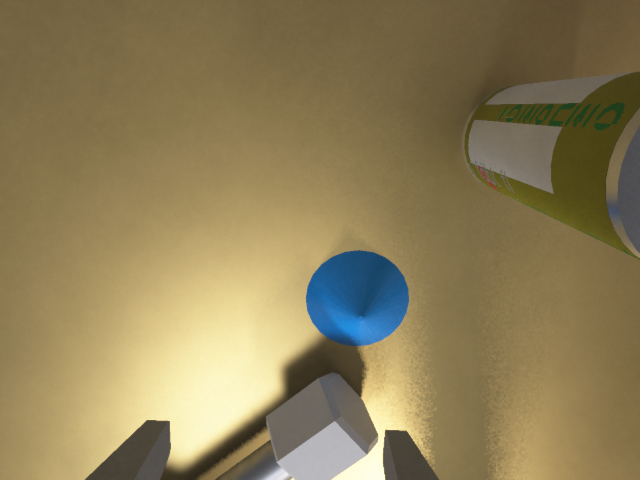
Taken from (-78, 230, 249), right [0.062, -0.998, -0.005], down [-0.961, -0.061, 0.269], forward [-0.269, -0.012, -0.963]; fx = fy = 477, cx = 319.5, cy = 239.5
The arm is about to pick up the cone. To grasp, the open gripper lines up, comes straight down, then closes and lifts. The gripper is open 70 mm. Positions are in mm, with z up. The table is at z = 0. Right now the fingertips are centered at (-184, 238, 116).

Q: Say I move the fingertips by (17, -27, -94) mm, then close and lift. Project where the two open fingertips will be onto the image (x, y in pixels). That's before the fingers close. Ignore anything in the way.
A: (280, 286) and (417, 292)

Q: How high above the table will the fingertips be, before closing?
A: 22 mm

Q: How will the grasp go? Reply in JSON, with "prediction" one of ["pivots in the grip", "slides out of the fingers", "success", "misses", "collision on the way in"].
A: {"prediction": "misses"}

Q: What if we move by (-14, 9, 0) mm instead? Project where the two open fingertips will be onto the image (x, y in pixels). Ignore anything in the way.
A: (143, 467) and (352, 476)

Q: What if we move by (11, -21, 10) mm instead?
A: (227, 428) and (458, 437)

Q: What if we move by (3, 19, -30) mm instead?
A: (144, 373) and (325, 381)

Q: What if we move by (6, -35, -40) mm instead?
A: (287, 362) and (459, 369)

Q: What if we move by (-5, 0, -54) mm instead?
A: (208, 362) and (367, 369)

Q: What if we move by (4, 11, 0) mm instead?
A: (136, 422) and (351, 431)

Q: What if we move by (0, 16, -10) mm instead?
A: (131, 412) and (333, 420)
